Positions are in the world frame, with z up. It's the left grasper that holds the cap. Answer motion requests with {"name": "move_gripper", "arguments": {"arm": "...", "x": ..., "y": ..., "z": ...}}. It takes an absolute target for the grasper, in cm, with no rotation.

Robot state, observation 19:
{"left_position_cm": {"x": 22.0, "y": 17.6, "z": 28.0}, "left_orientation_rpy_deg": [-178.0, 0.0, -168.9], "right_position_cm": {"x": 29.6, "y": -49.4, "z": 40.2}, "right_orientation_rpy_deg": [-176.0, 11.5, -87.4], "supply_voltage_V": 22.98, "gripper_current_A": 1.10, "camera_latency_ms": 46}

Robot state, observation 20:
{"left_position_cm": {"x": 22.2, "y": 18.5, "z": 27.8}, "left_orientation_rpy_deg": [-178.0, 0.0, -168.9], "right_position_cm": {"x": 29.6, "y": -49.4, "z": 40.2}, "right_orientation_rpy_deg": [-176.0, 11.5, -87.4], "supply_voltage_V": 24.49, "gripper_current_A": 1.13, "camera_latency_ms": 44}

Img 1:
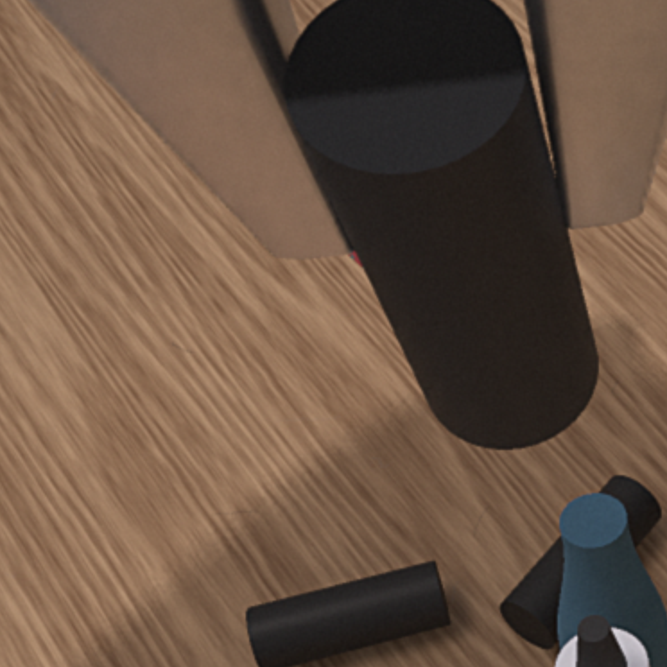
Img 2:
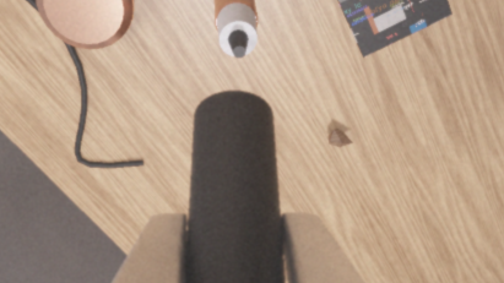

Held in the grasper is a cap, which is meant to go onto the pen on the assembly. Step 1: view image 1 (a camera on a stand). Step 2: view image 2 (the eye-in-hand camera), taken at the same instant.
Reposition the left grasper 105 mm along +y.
{"name": "move_gripper", "arguments": {"arm": "left", "x": 22.2, "y": 29.0, "z": 27.8}}

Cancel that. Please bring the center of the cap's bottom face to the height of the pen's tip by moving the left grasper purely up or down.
{"name": "move_gripper", "arguments": {"arm": "left", "x": 22.2, "y": 18.5, "z": 23.4}}

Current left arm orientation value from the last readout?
[-178.0, 0.0, -168.9]
